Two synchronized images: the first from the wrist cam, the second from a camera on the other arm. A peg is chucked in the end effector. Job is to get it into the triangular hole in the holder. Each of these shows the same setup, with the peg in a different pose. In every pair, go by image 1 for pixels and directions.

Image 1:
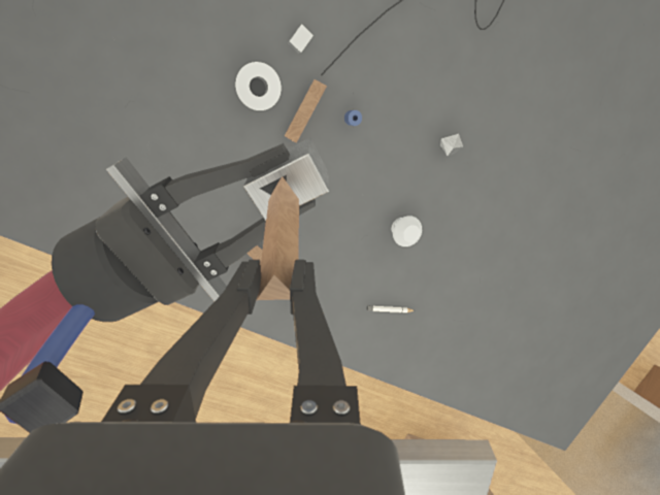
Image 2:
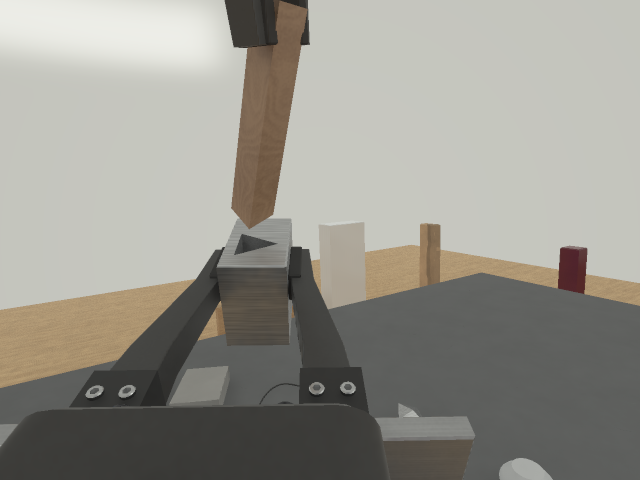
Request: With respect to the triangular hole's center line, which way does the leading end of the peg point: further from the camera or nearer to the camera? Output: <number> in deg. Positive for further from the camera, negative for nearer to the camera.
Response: -11
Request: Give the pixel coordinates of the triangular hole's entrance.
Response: (277, 189)

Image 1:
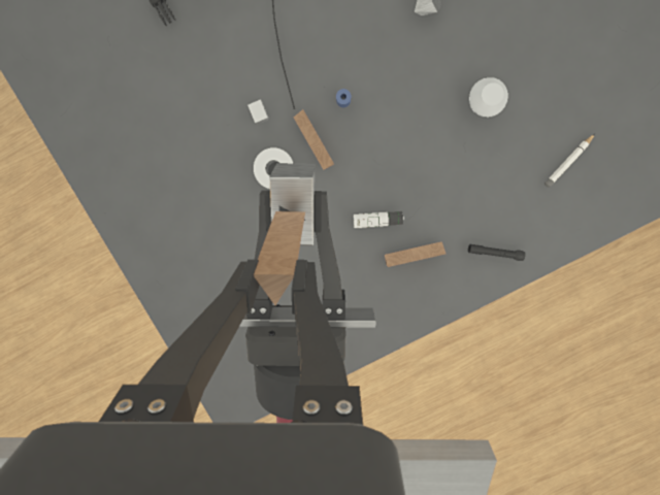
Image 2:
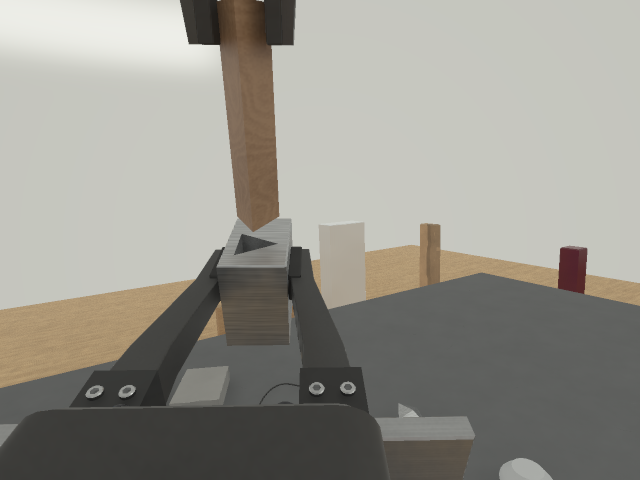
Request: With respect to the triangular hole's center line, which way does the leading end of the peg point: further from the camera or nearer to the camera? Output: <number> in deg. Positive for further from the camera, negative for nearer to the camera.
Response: 0
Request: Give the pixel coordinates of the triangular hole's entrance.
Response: (288, 219)

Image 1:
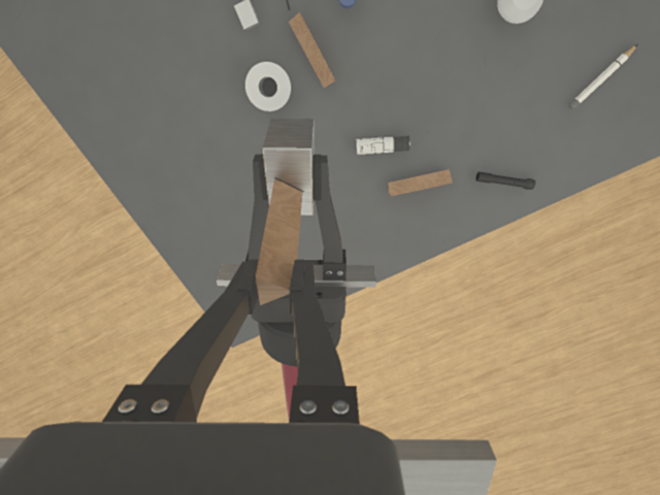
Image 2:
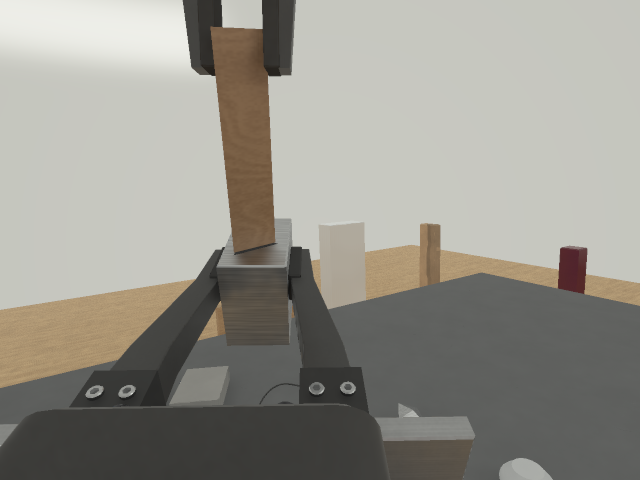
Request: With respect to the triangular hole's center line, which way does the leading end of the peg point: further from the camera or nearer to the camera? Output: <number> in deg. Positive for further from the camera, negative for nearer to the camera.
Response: 0
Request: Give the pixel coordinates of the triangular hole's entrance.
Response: (285, 191)

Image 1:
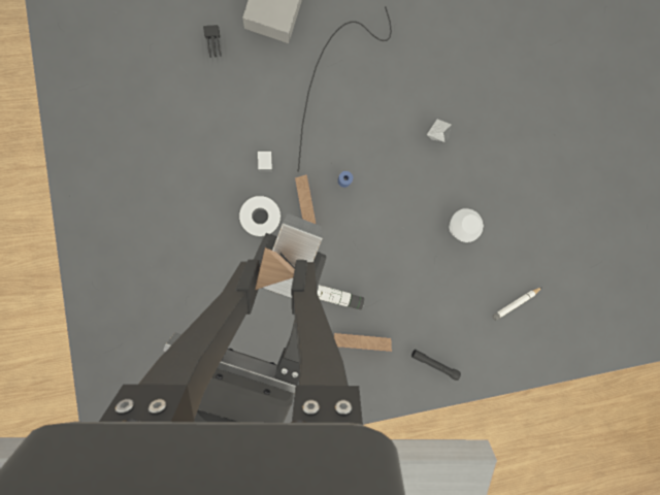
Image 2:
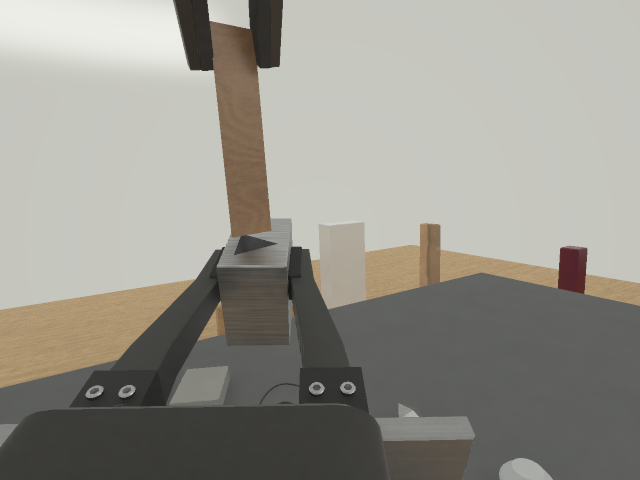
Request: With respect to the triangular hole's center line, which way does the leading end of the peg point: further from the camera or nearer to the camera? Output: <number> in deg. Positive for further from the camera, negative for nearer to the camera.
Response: 17
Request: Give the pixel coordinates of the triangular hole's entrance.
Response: (283, 268)
